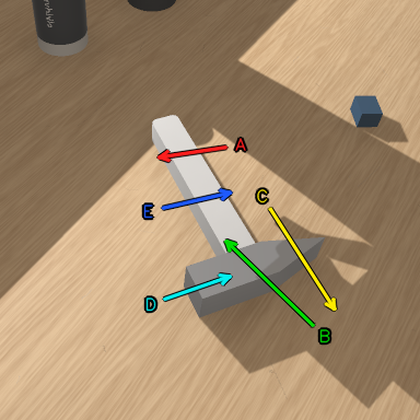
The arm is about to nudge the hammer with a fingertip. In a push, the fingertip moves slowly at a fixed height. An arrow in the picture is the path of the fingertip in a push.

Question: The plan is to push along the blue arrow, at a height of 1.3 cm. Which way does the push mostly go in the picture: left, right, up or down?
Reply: right

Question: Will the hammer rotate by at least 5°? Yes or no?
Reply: Yes
